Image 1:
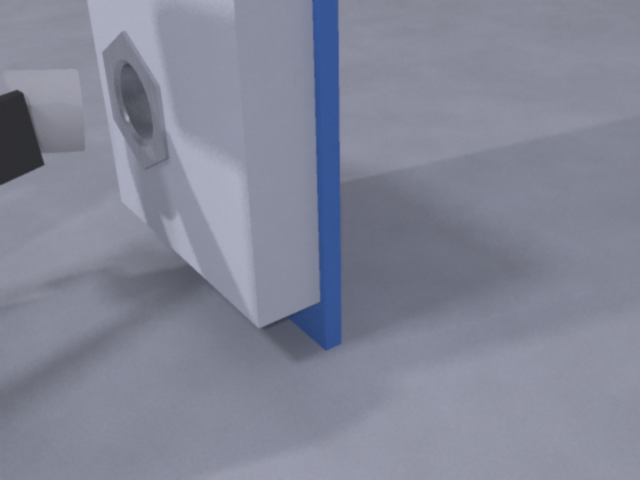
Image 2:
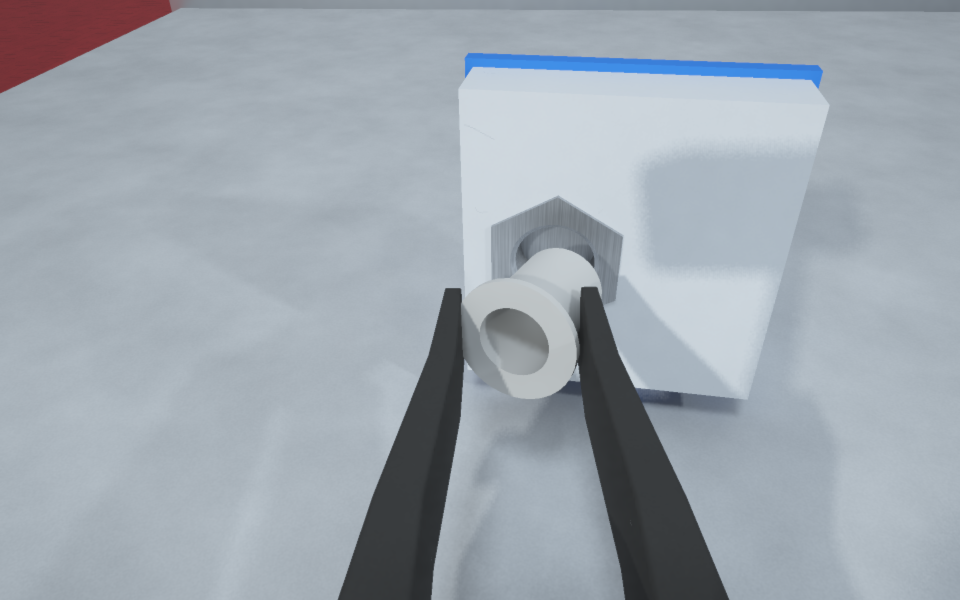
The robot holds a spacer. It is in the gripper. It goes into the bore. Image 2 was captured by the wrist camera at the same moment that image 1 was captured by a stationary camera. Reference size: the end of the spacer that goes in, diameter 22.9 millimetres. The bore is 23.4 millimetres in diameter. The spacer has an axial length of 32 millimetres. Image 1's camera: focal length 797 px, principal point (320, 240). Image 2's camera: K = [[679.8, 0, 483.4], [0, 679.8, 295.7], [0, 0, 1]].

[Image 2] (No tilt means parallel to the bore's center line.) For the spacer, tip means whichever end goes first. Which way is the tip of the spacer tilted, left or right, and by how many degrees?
Right, 16 degrees
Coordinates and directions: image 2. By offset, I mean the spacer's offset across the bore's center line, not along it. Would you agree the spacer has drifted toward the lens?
Yes
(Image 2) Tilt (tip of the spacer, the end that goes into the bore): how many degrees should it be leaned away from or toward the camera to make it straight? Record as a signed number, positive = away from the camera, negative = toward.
-5°
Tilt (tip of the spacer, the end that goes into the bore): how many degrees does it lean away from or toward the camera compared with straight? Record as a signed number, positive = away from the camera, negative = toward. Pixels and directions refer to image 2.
5°
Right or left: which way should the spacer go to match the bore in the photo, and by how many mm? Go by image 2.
Left, 3 mm
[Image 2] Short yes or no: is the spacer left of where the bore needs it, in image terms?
No
